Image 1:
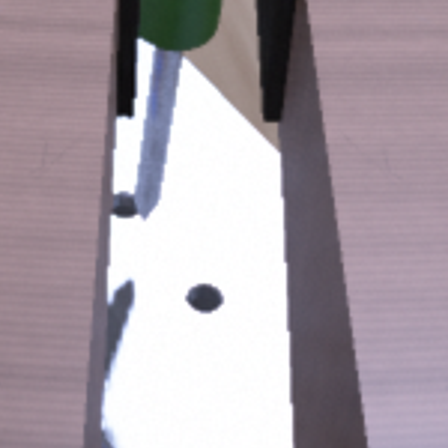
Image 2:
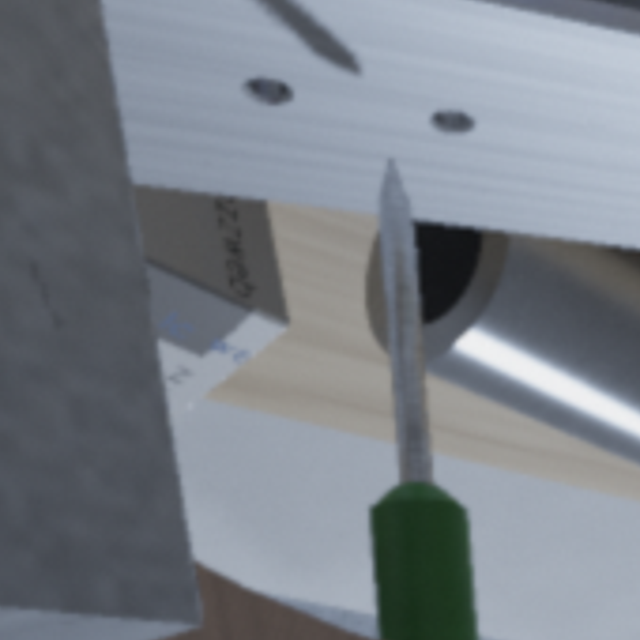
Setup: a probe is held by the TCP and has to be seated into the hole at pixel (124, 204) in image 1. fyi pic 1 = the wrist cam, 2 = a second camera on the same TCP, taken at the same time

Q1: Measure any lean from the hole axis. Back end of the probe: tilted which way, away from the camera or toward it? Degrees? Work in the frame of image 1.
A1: Toward the camera, 2°
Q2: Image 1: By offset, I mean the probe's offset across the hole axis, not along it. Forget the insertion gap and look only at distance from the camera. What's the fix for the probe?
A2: Move it away from the camera.
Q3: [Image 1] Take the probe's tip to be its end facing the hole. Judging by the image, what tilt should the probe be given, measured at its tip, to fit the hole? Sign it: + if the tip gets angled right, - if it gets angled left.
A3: 2°
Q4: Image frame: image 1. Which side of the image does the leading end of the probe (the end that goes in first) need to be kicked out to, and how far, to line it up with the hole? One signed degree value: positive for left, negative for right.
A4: -2°
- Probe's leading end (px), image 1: [143, 220]
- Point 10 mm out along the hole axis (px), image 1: [127, 149]
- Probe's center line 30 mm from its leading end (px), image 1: [171, 34]
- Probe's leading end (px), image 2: [390, 159]
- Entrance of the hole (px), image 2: [452, 122]
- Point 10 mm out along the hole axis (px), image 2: [466, 226]
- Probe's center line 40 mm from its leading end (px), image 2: [426, 599]
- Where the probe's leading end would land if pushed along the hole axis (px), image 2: [382, 97]
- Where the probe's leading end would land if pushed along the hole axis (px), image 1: [141, 250]
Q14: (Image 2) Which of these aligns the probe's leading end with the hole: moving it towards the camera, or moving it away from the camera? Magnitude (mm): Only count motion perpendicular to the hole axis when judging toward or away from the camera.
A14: Away, 3.5 mm
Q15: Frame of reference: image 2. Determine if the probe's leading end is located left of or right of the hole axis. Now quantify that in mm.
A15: Left, 5.7 mm
